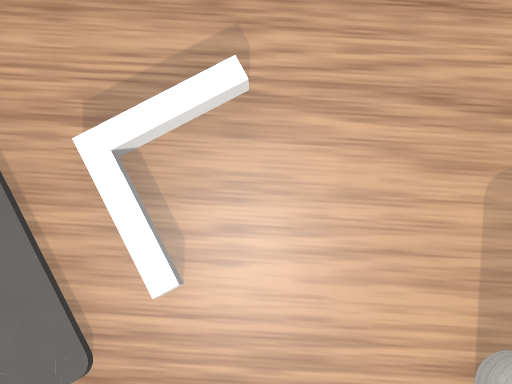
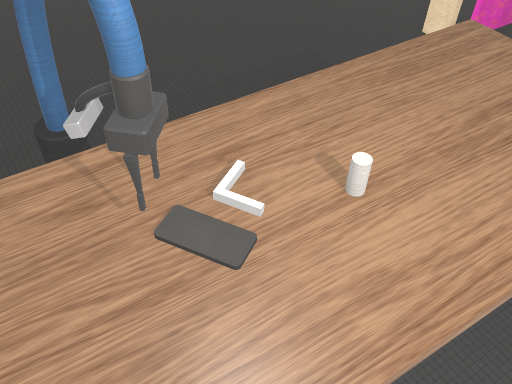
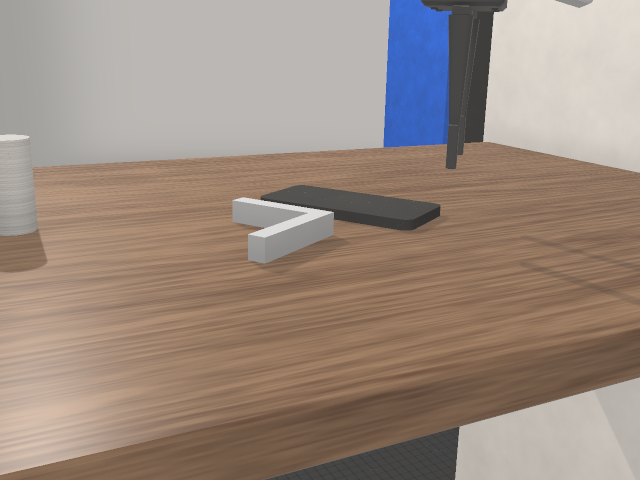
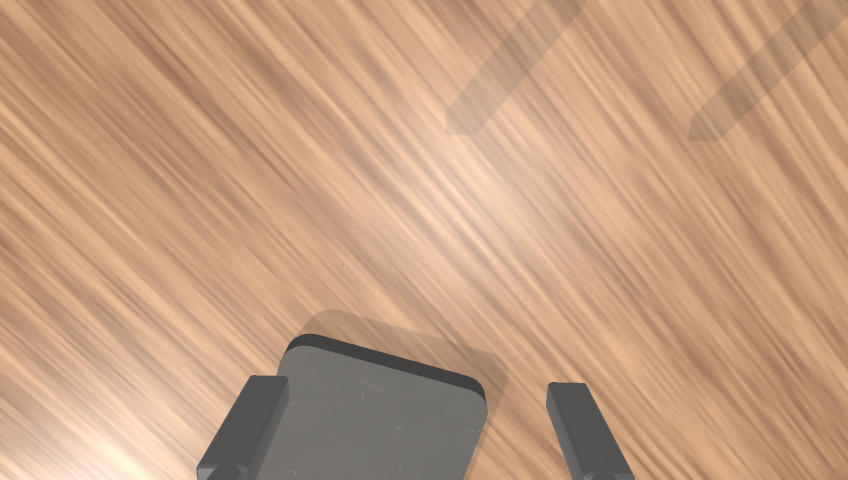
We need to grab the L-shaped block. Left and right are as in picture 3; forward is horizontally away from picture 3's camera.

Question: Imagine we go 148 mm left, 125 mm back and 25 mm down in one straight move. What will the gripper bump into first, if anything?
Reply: Nothing
